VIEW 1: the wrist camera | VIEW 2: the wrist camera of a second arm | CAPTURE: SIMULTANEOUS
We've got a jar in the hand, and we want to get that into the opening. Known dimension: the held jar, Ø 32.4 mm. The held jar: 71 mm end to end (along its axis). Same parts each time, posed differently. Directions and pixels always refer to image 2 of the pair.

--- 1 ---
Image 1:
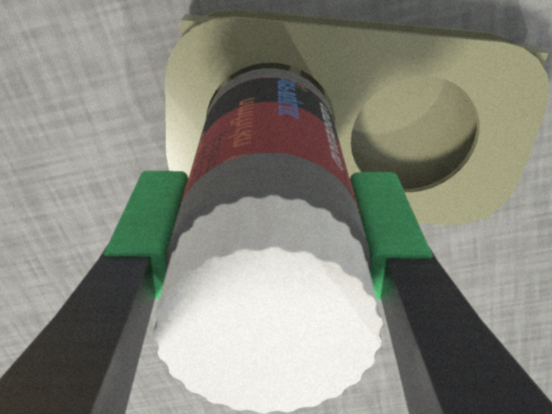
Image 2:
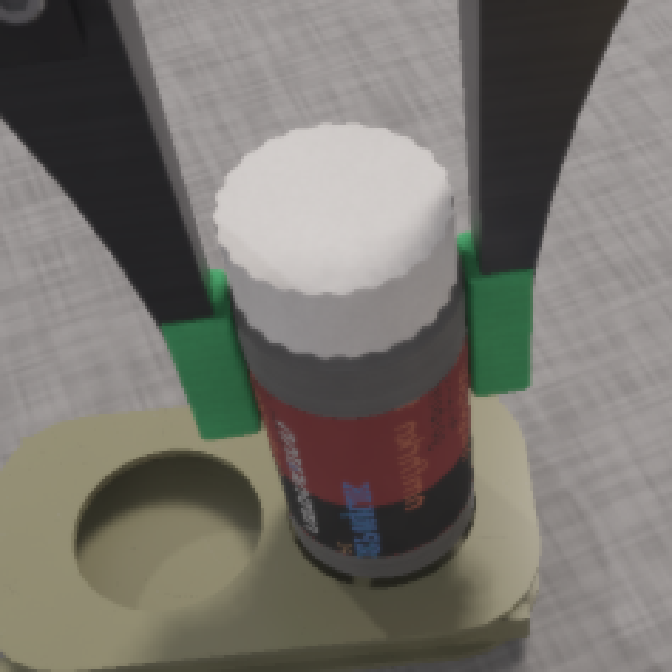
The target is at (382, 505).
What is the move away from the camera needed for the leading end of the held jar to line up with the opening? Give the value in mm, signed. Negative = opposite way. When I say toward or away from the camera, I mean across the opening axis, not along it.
-0.3

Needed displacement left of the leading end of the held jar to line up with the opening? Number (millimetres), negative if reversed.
0.2

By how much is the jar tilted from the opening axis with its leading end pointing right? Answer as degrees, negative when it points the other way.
0.0

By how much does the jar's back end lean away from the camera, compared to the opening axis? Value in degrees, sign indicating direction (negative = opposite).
0.0

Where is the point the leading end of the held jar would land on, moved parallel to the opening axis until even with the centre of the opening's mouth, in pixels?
(383, 504)

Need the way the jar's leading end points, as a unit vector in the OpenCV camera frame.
[0.01, 0.51, 0.86]

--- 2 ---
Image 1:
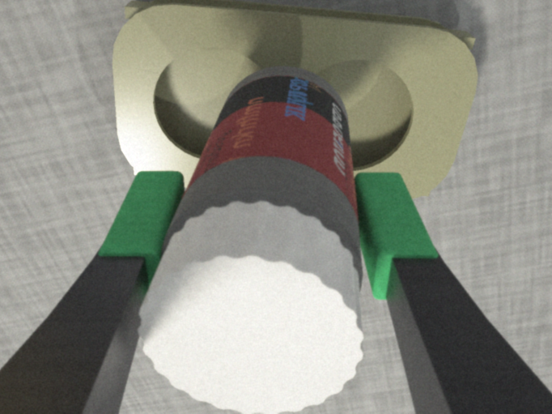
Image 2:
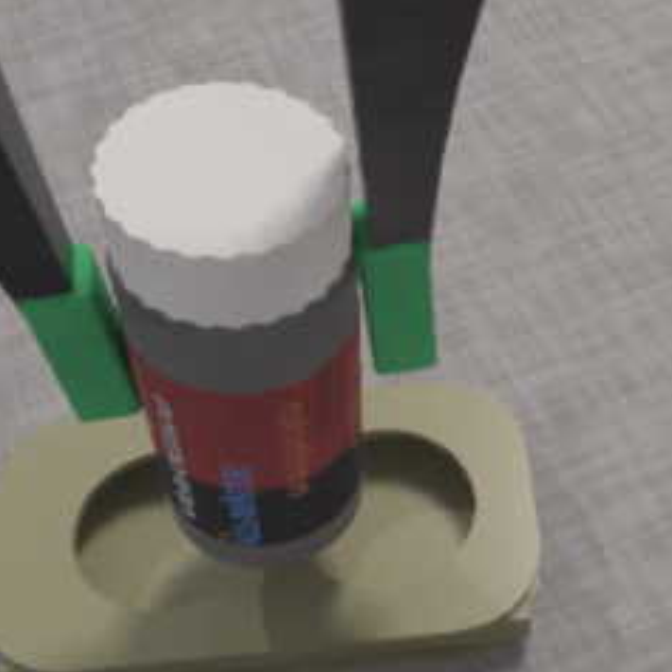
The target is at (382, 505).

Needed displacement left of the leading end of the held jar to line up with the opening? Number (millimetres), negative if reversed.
-18.7

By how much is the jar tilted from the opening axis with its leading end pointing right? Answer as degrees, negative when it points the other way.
-5.2

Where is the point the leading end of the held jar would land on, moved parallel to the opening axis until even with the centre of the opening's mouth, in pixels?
(276, 520)

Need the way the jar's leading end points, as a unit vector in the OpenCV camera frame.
[-0.08, 0.52, 0.85]
